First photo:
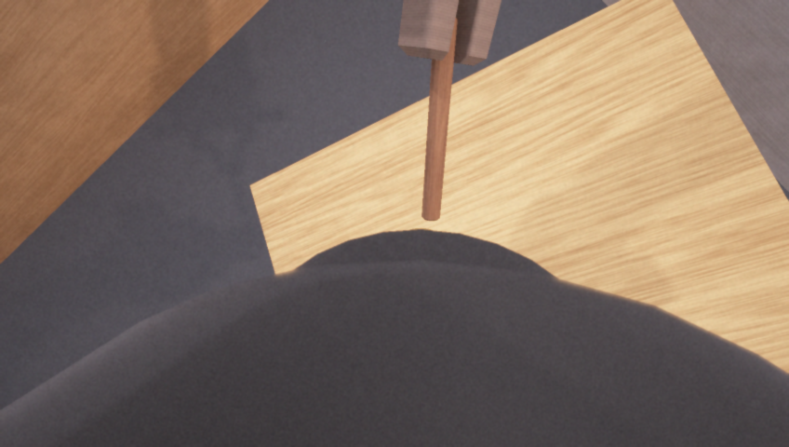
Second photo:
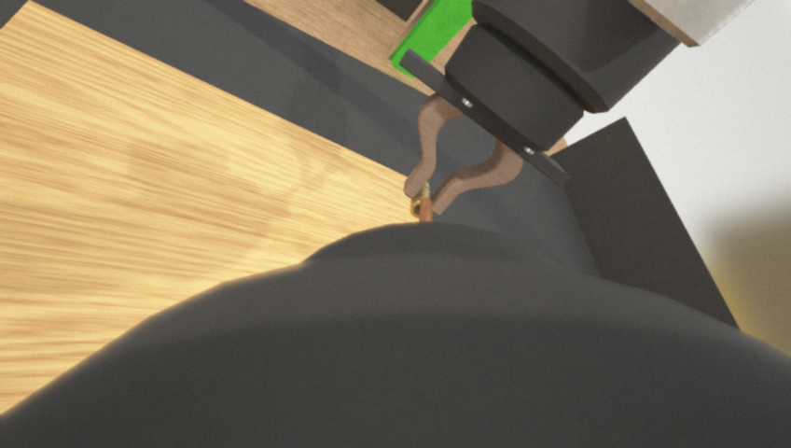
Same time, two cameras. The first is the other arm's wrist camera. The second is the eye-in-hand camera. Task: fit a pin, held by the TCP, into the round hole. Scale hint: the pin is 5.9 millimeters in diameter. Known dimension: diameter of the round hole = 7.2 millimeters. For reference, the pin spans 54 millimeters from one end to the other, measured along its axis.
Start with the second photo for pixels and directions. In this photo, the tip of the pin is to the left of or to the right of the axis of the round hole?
right
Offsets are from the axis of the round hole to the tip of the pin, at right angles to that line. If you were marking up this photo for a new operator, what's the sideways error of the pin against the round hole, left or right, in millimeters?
Right, 3 mm
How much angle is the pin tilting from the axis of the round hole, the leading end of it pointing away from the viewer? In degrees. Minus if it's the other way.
5
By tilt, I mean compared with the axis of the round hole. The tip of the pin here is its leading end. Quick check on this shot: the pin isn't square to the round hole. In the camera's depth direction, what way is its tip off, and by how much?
Away from the camera, 5°
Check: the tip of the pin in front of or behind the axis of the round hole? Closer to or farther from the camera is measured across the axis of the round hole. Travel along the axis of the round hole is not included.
in front
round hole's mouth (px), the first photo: (421, 232)
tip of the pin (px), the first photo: (430, 218)
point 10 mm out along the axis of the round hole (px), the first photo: (421, 204)
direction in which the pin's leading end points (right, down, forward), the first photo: [-0.03, 0.94, 0.34]
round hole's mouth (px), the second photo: (420, 210)
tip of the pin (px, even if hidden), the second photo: (425, 202)
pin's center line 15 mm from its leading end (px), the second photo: (425, 215)
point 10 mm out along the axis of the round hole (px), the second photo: (419, 220)
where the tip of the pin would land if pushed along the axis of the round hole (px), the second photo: (425, 195)
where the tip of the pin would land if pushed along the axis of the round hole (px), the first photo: (430, 241)
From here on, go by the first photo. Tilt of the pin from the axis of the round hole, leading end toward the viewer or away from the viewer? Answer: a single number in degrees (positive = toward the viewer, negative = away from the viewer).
-4
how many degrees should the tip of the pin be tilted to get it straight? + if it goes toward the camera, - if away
+4°
